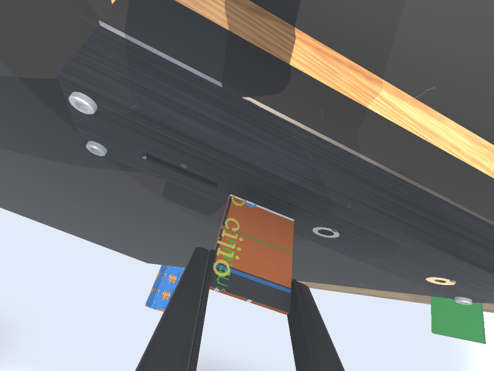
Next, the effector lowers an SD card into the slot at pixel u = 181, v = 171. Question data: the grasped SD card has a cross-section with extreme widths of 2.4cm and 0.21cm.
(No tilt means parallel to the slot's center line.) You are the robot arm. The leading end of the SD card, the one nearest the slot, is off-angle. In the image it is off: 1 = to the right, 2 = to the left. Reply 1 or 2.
2
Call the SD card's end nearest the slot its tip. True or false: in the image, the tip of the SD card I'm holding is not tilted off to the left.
False
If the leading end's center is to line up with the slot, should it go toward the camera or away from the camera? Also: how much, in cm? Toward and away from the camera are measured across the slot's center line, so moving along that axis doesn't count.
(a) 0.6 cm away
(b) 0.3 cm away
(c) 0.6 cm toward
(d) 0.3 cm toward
d
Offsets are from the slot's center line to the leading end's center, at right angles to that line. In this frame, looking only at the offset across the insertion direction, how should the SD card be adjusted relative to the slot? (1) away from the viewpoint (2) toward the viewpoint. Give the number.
2
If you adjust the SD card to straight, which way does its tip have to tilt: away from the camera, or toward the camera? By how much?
Toward the camera, 20 degrees
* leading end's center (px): (261,208)
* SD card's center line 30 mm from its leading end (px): (248,293)
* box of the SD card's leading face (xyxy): [228, 193, 294, 222]
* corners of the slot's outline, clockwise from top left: (144,153), (218,184), (215,188), (143,157)
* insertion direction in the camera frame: [0.27, -0.86, 0.43]
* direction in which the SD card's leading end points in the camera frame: [0.15, -0.69, 0.70]
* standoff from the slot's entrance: 0.2 cm
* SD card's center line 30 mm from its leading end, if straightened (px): (236,299)
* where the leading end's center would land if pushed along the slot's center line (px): (262,204)
